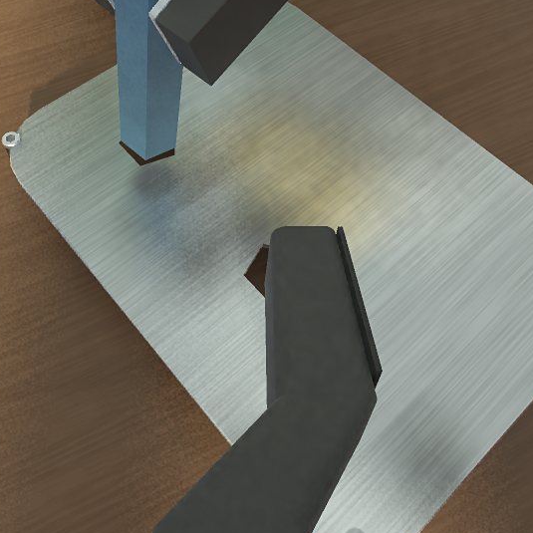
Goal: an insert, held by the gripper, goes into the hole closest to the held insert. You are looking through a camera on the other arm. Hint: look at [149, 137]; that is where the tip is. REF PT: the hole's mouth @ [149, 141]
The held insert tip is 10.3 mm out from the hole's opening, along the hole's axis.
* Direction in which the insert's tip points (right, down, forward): [-0.09, 0.50, 0.86]
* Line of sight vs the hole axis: 37 degrees
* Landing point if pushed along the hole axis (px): [151, 159]
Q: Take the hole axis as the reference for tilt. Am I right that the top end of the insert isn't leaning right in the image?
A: No
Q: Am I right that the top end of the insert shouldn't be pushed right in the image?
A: Yes
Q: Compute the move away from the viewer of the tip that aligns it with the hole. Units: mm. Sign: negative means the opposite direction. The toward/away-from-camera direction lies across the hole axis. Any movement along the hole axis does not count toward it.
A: 6.5
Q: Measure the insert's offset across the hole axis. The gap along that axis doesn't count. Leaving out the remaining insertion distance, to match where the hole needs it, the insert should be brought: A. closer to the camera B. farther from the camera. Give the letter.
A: B
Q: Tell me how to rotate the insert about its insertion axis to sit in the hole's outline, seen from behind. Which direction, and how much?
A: Clockwise, 9 degrees
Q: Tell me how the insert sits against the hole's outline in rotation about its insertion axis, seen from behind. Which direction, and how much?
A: Counterclockwise, 9 degrees
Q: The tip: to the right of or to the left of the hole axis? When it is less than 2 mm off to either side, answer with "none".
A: none
